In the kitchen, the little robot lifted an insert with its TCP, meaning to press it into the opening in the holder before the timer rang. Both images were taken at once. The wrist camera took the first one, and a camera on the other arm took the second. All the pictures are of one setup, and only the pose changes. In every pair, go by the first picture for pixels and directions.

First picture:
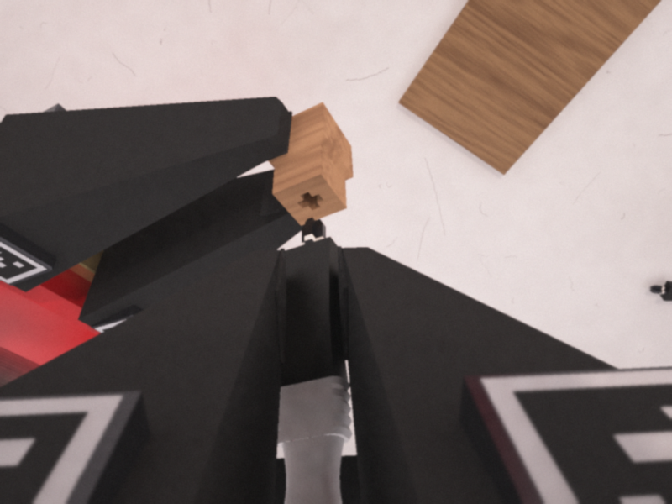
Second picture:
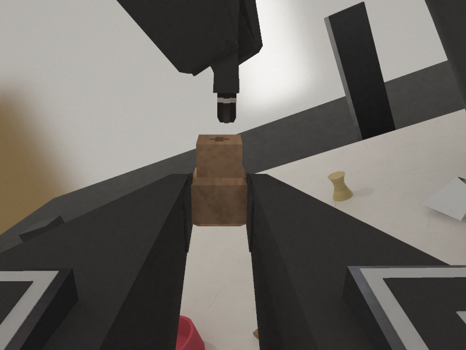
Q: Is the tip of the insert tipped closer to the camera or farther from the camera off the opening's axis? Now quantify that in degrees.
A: 0 degrees
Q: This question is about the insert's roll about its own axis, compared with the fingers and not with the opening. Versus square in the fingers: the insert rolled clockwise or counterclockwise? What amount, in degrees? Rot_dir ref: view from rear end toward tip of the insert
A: counterclockwise, 25 degrees
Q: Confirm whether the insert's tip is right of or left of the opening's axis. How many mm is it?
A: right, 0.8 mm
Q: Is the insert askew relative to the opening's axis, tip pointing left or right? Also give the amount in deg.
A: 0 degrees

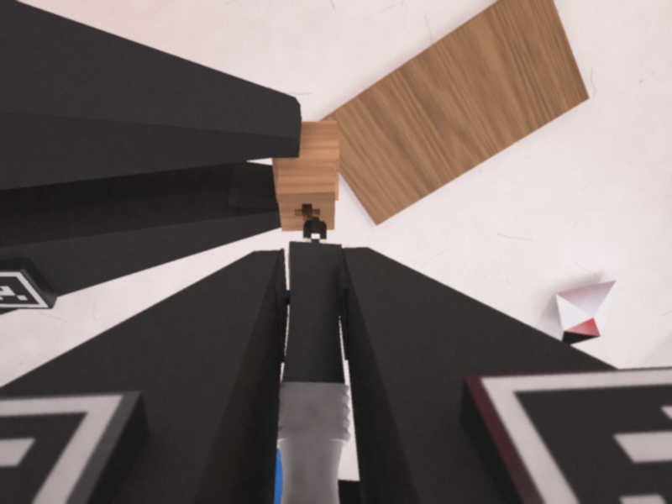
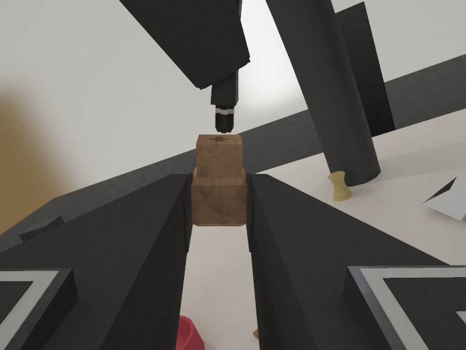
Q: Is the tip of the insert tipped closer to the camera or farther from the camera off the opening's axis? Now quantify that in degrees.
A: closer, 2 degrees
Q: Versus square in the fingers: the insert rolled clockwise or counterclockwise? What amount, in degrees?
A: clockwise, 6 degrees
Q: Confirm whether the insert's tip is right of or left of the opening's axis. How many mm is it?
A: right, 1.6 mm
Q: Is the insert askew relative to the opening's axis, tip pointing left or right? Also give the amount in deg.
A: right, 2 degrees

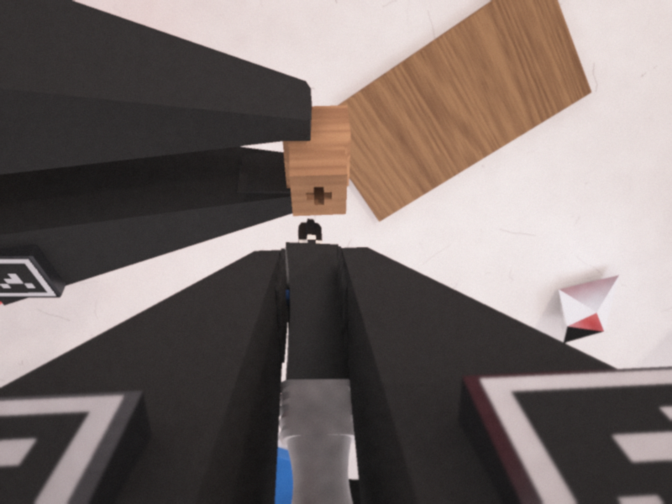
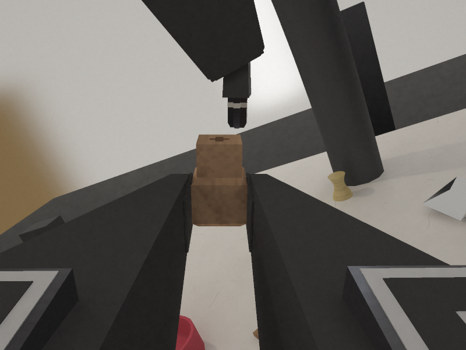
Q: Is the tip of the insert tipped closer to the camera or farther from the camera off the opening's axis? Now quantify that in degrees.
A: 0 degrees
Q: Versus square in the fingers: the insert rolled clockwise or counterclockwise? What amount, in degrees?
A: clockwise, 8 degrees
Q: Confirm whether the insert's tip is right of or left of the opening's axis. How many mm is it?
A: left, 2.4 mm
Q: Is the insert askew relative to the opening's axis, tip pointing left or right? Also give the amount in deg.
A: 0 degrees

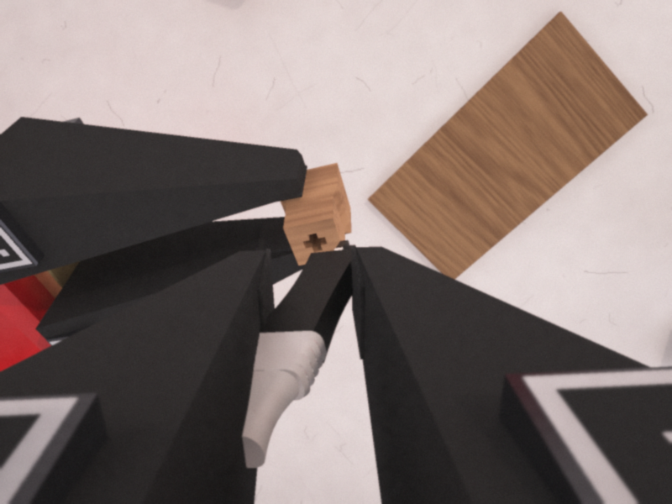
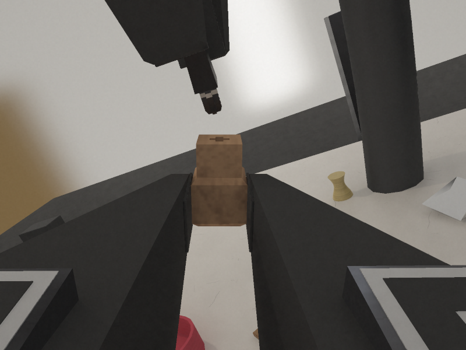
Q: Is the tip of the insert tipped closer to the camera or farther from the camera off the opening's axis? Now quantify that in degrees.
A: farther, 13 degrees
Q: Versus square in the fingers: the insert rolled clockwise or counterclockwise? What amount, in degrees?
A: counterclockwise, 13 degrees
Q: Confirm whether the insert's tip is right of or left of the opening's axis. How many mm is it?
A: right, 7.7 mm
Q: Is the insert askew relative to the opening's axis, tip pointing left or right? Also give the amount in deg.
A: right, 16 degrees
